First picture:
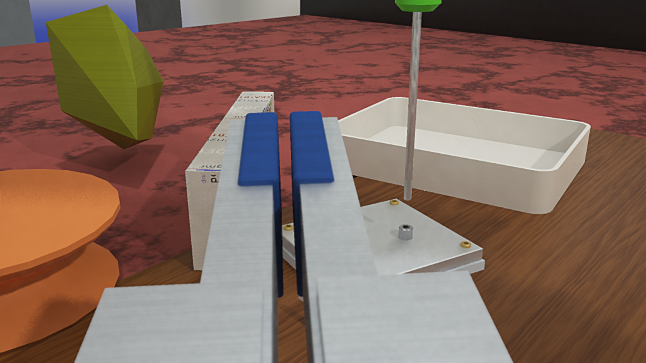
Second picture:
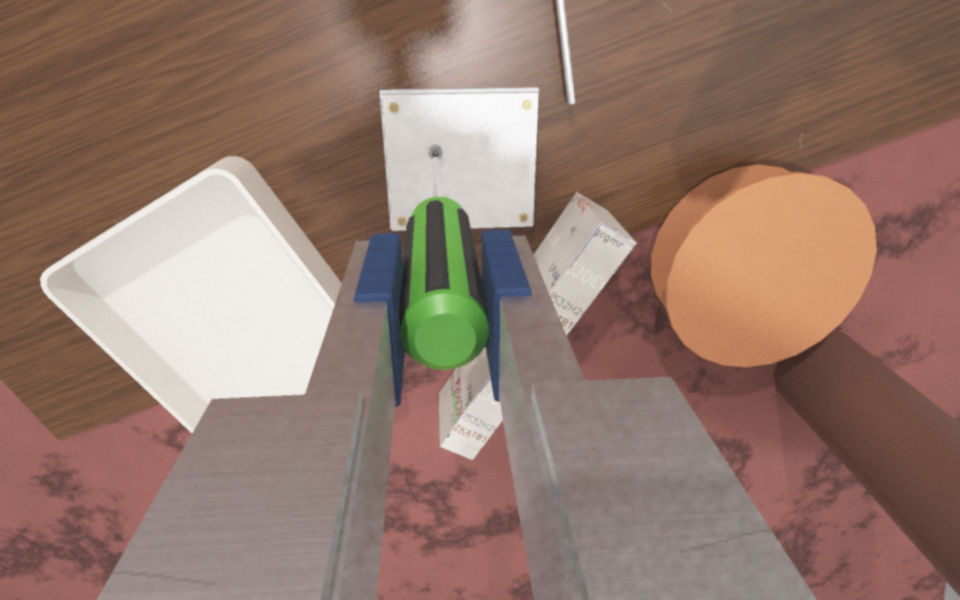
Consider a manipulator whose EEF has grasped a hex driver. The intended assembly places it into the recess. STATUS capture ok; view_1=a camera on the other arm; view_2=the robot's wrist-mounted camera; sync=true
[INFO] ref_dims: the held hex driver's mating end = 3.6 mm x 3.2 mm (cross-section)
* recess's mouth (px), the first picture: (406, 226)
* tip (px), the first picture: (407, 199)
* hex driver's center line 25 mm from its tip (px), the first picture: (410, 147)
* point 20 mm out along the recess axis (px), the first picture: (408, 187)
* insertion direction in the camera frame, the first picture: [0.00, 0.93, 0.36]
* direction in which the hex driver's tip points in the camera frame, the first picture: [0.00, 0.93, 0.37]
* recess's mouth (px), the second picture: (435, 153)
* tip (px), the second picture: (435, 160)
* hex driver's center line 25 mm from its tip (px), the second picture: (436, 174)
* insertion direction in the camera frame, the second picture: [-0.07, -0.45, 0.89]
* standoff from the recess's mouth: 0.0141 m
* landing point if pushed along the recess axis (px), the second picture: (435, 153)
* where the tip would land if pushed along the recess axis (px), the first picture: (406, 226)
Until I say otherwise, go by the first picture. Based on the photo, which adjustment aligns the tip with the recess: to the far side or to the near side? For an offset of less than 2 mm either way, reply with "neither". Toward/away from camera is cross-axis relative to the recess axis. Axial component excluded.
neither
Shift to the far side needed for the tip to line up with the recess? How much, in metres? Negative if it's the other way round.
0.0000
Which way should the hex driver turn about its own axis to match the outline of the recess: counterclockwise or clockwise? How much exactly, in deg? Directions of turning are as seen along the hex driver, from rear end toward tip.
Unclear from this view: probably between 10 deg clockwise and 22 deg counterclockwise. A closer look or another angle would help.
